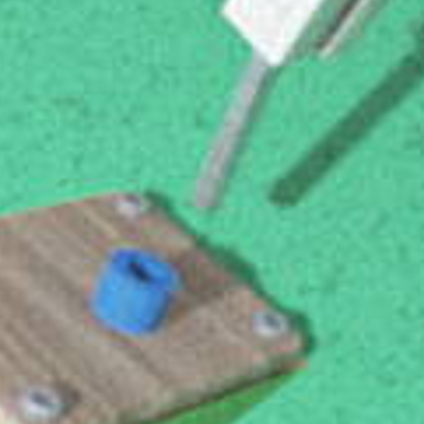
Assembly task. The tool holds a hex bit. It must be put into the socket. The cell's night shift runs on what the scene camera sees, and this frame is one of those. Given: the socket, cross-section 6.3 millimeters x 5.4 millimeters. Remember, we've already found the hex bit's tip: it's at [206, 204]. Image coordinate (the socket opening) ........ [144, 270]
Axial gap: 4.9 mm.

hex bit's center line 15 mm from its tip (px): [241, 122]
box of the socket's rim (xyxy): [126, 258, 163, 283]
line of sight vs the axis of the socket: 59.4°
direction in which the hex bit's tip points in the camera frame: [-0.35, 0.87, 0.36]
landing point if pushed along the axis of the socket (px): [194, 230]
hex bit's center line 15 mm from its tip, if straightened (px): [242, 124]
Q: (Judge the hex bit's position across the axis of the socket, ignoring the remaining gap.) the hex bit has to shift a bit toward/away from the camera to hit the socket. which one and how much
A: toward, 17.4 mm
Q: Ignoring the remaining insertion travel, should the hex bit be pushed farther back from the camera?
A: No.
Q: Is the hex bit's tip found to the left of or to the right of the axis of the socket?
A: right
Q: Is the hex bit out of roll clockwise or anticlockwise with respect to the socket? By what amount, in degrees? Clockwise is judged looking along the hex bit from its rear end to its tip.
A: Unclear from this view: somewhere between 24.0° clockwise and 19.0° anticlockwise. A closer look or another angle would help.
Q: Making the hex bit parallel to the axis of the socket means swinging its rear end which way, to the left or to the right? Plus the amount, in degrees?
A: 1.1° right
